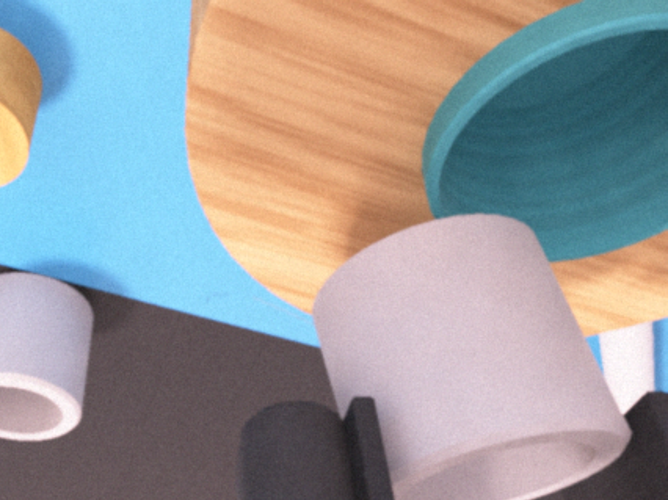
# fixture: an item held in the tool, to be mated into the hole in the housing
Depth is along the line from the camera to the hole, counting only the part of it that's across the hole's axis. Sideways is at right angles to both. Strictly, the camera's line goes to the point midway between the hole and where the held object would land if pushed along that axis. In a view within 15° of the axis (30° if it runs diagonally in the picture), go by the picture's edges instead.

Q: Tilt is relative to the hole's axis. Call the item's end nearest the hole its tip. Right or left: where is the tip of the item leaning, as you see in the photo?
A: left

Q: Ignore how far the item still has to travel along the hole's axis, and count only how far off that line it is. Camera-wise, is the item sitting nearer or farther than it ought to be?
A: farther

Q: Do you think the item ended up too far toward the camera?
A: No

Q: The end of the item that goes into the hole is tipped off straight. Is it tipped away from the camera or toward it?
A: toward

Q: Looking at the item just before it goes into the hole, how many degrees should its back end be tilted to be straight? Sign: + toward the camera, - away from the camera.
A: +9°

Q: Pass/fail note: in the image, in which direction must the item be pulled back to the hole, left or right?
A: Right
